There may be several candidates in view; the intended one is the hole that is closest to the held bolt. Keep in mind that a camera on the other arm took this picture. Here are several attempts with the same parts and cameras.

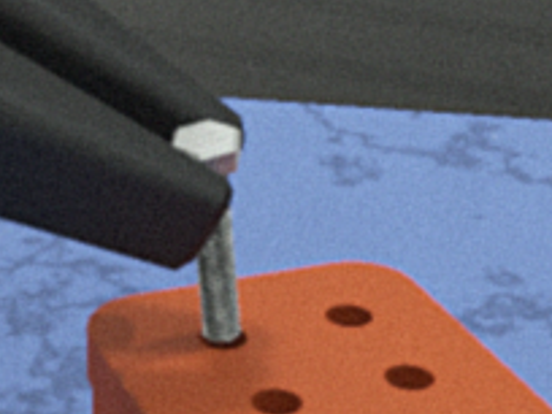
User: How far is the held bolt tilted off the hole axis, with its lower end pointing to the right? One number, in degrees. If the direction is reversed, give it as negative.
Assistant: 6

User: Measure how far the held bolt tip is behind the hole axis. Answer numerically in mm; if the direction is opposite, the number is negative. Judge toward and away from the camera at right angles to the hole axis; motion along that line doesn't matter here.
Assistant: 0.3
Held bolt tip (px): [221, 331]
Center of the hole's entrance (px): [223, 337]
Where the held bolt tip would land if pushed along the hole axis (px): [221, 336]

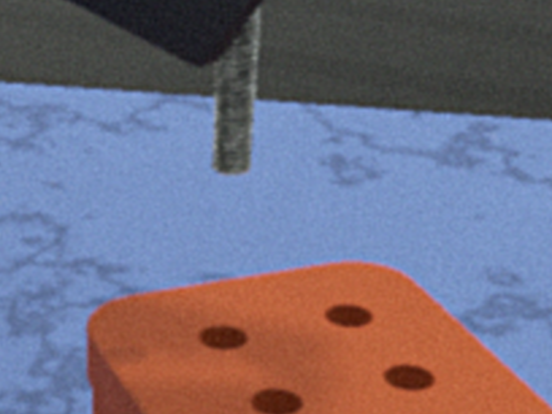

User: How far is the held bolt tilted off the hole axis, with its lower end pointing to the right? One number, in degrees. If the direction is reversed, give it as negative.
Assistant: 0

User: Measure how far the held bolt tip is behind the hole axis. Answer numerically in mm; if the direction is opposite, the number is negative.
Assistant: 0.0
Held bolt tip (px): [231, 168]
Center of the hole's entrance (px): [223, 337]
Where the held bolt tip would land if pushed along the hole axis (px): [223, 337]

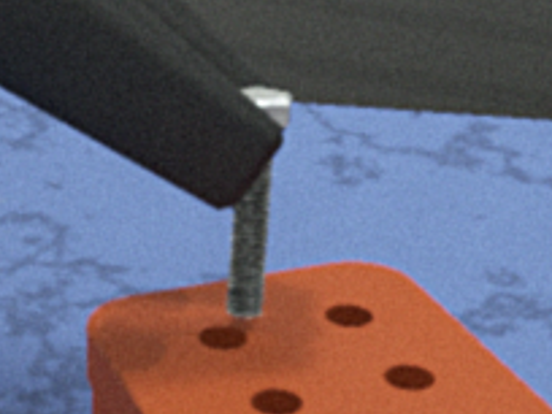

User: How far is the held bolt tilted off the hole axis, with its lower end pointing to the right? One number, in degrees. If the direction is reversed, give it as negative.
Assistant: -1

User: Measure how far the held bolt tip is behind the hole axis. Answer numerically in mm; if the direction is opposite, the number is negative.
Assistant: 3.7
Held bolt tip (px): [243, 312]
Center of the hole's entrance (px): [223, 337]
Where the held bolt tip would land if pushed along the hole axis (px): [243, 324]

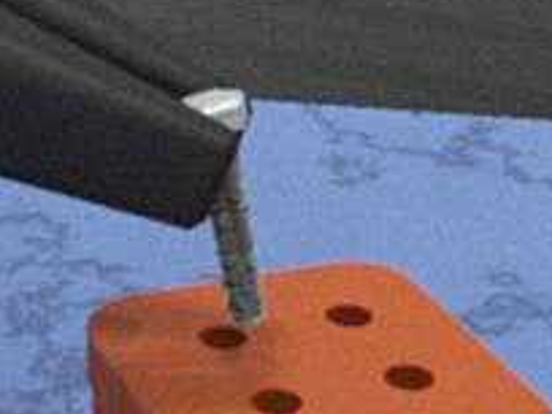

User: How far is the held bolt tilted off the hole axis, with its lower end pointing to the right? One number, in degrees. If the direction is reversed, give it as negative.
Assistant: 12

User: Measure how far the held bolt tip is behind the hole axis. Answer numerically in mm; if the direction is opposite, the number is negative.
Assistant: -3.2
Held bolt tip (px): [247, 318]
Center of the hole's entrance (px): [223, 337]
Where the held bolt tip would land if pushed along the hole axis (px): [245, 350]

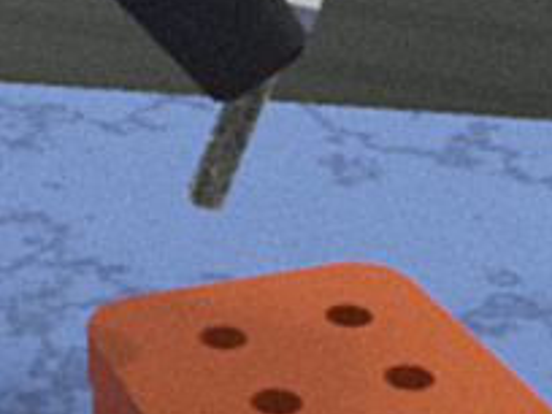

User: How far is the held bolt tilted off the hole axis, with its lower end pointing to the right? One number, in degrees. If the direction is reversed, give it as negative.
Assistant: -18

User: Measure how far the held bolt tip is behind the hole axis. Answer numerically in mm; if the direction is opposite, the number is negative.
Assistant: -0.5
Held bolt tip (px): [203, 201]
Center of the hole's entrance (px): [223, 337]
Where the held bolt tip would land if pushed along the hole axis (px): [198, 338]

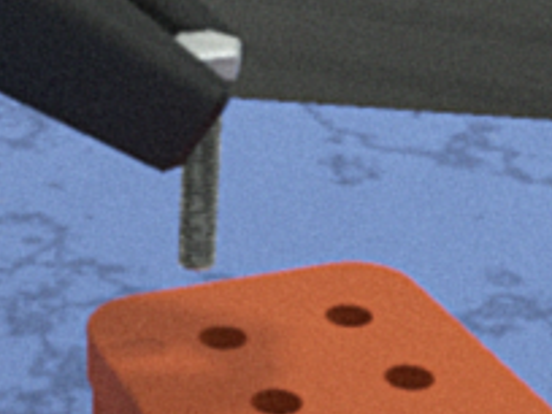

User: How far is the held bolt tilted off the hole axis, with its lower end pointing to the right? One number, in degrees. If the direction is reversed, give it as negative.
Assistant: 0

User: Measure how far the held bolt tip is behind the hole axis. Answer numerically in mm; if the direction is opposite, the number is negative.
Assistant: -0.7
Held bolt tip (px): [196, 263]
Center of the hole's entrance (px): [223, 337]
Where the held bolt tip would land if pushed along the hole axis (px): [193, 338]
